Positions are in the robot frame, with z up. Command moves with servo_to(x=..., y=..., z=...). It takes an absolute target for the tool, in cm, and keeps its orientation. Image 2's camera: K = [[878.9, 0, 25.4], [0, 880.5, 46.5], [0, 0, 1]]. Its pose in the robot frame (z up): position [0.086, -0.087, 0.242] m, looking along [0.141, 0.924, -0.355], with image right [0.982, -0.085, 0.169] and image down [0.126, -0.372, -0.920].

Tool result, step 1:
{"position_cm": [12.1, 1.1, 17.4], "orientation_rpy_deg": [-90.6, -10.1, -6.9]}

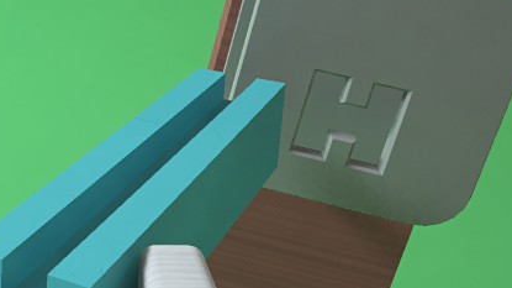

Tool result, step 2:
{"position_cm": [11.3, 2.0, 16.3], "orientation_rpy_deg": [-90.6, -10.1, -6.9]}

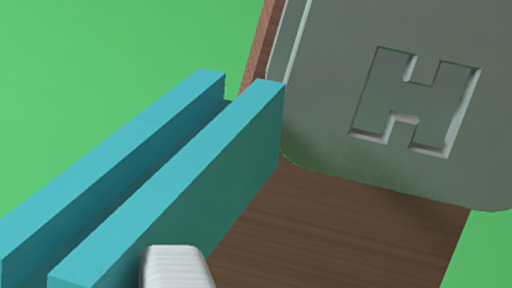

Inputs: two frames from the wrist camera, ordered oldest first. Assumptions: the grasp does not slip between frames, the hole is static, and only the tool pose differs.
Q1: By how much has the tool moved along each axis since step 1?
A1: [-0.8, 0.9, -1.1]

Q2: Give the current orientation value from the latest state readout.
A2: [-90.6, -10.1, -6.9]

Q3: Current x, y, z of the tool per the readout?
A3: [11.3, 2.0, 16.3]

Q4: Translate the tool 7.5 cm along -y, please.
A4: servo_to(x=11.3, y=-5.5, z=16.3)
